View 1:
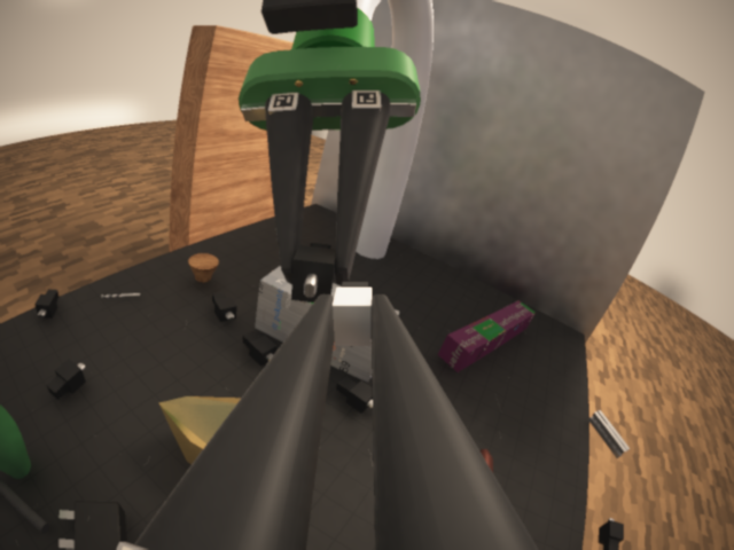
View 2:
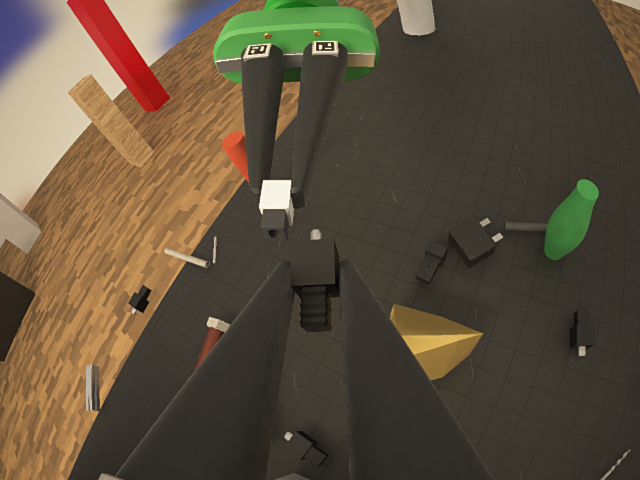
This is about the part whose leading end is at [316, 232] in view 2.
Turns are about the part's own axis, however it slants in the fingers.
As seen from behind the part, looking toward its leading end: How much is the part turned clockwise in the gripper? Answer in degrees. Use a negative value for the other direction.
-8
